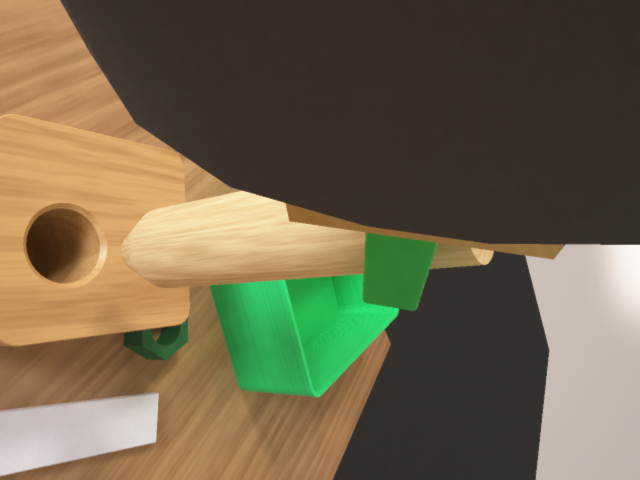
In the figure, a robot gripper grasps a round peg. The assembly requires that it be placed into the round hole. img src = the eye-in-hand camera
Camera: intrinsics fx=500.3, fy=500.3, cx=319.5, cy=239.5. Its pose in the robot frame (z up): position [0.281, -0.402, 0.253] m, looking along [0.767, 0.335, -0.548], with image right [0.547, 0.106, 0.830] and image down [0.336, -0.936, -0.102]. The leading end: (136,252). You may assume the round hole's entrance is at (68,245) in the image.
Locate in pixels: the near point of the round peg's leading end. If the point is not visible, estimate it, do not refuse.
(121,255)

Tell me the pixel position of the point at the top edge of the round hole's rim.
(61,207)

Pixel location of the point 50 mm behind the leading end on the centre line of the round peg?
(232,238)

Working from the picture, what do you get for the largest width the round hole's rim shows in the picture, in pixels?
77 px

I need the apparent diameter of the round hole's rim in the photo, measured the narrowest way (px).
72 px

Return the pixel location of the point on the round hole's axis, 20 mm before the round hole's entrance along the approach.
(97,240)

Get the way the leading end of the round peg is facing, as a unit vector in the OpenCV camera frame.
[-0.83, 0.10, 0.55]

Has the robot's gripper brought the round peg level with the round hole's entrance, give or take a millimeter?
No

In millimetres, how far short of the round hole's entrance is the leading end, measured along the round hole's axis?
30 mm

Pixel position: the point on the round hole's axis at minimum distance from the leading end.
(114,237)

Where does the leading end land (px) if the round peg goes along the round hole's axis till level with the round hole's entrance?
(90,258)

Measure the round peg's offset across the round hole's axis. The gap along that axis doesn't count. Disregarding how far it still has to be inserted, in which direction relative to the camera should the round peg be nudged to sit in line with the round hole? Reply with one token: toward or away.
toward

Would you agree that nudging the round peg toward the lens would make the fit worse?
No

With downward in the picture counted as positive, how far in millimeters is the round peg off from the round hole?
+7 mm

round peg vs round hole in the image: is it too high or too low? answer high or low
low

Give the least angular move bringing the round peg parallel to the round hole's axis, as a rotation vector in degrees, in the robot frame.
[0, 0, 0]

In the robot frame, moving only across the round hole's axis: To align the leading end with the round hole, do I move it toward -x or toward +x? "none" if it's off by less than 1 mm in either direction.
-x

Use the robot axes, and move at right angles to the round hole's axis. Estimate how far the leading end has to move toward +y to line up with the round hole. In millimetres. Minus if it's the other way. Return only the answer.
2
